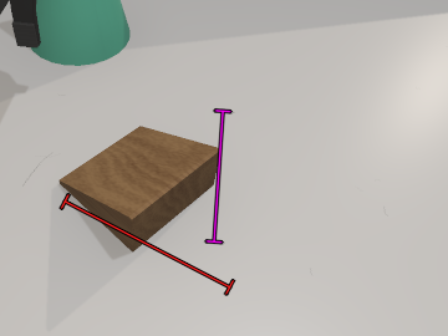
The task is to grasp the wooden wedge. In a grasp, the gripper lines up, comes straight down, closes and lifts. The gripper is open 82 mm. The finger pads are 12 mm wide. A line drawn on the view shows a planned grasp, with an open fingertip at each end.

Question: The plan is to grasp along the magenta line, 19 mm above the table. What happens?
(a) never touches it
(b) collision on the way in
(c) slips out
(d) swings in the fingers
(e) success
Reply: c
